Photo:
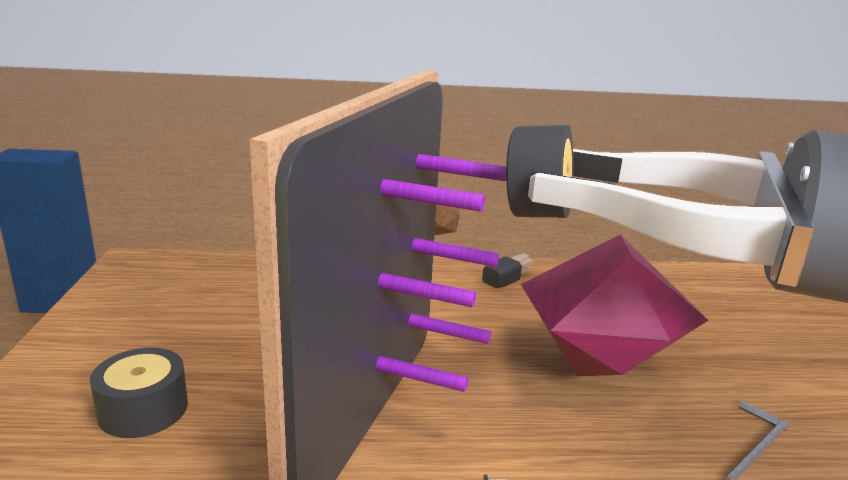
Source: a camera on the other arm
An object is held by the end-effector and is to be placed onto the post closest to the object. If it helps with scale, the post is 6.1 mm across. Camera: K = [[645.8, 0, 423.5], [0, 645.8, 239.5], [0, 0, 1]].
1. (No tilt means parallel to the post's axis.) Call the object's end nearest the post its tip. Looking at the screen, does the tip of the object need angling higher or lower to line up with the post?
Higher

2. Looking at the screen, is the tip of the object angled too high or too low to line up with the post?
Too low

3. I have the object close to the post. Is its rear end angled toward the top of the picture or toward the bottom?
Top

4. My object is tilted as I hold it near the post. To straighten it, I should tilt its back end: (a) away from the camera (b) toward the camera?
a

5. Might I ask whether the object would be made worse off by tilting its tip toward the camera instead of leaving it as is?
No

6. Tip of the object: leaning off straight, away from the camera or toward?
Away

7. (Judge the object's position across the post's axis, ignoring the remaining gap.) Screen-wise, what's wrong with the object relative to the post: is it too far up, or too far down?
It's too far up on the screen.
